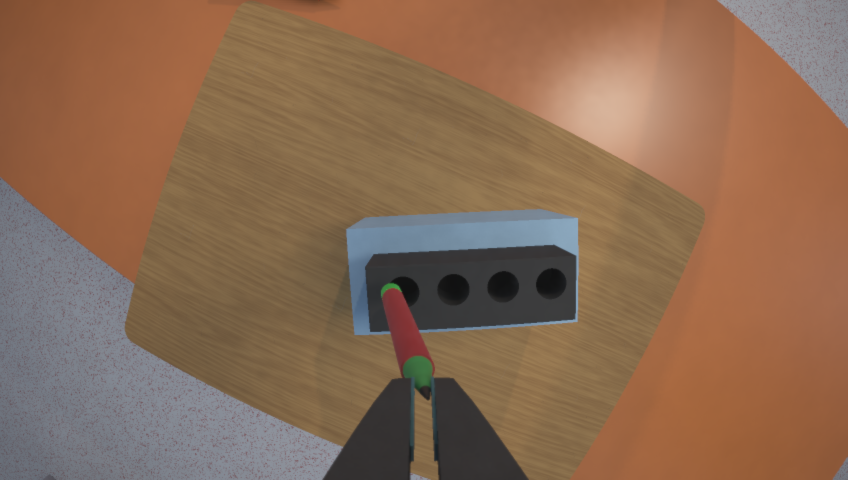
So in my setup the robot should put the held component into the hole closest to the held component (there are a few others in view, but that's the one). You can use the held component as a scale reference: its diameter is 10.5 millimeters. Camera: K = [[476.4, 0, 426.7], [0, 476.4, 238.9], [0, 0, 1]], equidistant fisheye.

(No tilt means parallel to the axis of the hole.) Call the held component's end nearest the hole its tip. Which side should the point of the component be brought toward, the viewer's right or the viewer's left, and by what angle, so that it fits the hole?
The viewer's right, 8°

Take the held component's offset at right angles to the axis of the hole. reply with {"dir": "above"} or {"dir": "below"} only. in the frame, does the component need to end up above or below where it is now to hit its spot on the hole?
{"dir": "below"}

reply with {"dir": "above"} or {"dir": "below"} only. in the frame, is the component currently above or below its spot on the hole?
{"dir": "above"}

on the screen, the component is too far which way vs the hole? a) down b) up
b

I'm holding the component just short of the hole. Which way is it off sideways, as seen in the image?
Left.

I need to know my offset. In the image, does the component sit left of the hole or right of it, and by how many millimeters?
Left of it, 5.9 mm

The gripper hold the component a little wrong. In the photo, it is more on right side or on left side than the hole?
Left side
